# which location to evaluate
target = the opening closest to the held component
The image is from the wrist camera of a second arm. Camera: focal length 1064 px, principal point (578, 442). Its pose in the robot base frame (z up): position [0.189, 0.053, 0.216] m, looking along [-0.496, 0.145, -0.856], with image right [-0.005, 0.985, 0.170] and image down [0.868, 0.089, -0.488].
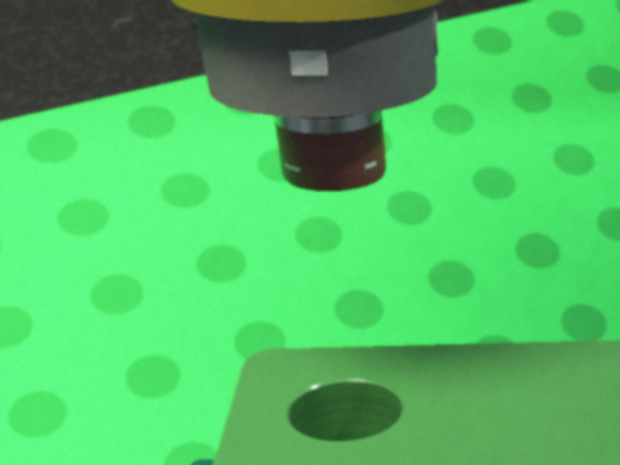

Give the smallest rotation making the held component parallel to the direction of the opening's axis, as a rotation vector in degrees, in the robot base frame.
[-1, 1, 0]
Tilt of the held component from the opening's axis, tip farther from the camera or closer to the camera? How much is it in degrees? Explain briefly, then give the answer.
Tip at (335, 174)
10 mm back along its center line: (325, 87)
If it were straight, that would be at (327, 87)
The difference has a component of 0.4 px farther from the camera
At about 2.63 px/mm, that's 0.4 / 2.63 = 0.2 mm
Its tail end leans asin(0.2 / 10) = 1° that way, so its tip points closer to the camera
So: 1° closer
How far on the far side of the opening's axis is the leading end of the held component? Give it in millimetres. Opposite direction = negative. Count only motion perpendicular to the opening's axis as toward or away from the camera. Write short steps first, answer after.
Tip at (335, 174), opening at (345, 408)
Gap along the axis ≈ 25.9 mm
Pushed straight in, it lands at (353, 366)
Its miss has a component of 41.6 px farther from the camera
Scale that way ≈ 4.1 px/mm
Offset = 41.6 / 4.1 = 10.1 mm
So: +10.1
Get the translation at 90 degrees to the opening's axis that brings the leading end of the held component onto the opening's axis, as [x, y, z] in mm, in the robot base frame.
[9.2, 0.1, 4.5]
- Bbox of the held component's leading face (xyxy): [285, 158, 384, 192]
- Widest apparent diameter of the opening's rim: 114 px
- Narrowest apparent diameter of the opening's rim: 60 px
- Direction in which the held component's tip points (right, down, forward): [-0.02, 0.83, 0.55]
